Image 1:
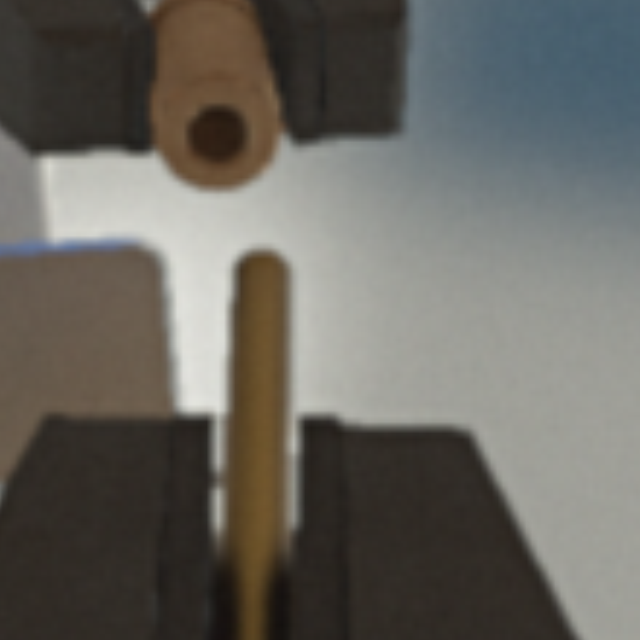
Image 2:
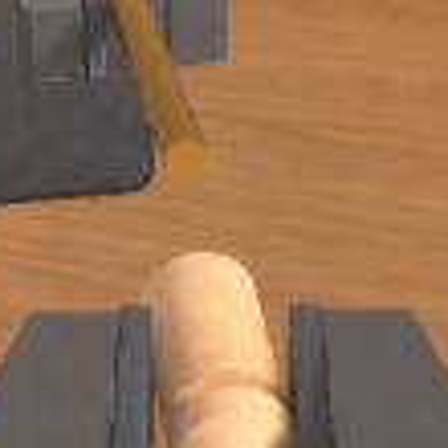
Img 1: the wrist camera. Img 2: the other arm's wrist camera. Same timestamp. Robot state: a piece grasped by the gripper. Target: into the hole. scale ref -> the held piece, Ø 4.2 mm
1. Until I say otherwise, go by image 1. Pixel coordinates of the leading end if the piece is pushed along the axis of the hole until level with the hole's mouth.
(240, 159)
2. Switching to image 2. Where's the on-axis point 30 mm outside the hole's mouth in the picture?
(158, 130)
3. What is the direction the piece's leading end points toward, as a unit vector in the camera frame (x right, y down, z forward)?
[0.22, 0.58, -0.79]
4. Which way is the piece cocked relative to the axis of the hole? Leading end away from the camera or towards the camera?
away
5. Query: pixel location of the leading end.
(187, 160)
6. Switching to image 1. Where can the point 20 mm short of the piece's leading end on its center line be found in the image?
(256, 443)
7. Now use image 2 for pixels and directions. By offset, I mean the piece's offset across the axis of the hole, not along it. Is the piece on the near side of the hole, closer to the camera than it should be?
Yes
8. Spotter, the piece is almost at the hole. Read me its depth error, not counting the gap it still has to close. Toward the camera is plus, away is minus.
+1.5 mm
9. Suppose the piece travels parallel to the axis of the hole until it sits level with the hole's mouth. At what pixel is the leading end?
(217, 278)
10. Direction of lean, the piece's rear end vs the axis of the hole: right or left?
left
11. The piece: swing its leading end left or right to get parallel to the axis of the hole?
left
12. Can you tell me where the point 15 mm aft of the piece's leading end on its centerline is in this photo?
(154, 76)
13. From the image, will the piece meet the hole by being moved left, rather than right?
Yes
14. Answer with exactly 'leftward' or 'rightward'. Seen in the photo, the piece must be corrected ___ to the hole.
leftward
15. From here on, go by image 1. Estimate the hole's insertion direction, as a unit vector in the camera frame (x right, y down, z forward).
[-0.07, -0.46, 0.88]
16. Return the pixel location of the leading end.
(261, 275)
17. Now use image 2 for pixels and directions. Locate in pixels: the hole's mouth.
(197, 299)
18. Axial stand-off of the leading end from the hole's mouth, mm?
20.4 mm
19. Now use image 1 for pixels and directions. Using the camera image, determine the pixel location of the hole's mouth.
(218, 136)
